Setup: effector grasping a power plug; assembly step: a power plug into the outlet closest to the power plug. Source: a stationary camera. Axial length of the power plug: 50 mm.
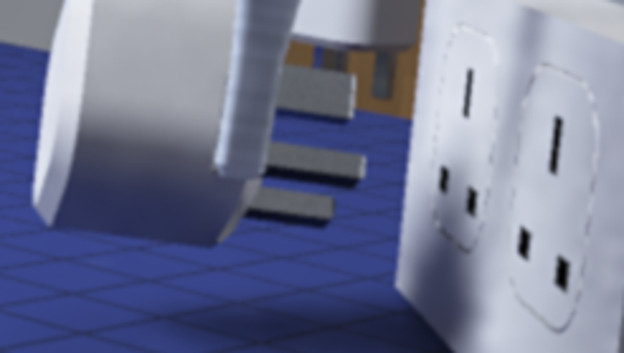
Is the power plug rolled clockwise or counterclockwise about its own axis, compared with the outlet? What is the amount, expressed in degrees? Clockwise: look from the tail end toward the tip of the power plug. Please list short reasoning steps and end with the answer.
Across its tip, its midline runs from x=344, y=204 to x=353, y=79
Matched to the outlet, that would run from x=337, y=207 to x=360, y=75
So it's rolled about 29° counterclockwise
=> 29° counterclockwise

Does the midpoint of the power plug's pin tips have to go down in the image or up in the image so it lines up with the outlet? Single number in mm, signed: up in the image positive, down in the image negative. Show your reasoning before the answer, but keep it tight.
Tip at x=349, y=141, outlet at x=463, y=136
Gap along the axis ≈ 19.8 mm
Pushed straight in, it lands at x=461, y=150
Its miss has a component of 13.9 px down in the image
Scale that way ≈ 5.79 px/mm
Offset = 13.9 / 5.79 = 2.4 mm
=> 2.4

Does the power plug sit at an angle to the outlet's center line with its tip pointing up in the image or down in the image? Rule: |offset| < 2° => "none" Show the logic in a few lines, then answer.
Tip at x=349, y=141
50 mm back along its center line: x=55, y=98
If it were straight, that would be at x=52, y=118
The difference has a component of 20.9 px up in the image
At about 6.05 px/mm, that's 20.9 / 6.05 = 3.5 mm
Its tail end leans asin(3.5 / 50) = 4° that way, so its tip points down in the image
=> down
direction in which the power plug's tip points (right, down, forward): [0.96, 0.13, 0.25]
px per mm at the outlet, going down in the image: 5.8
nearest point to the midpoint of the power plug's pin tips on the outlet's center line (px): x=350, y=127
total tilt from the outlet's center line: 4°
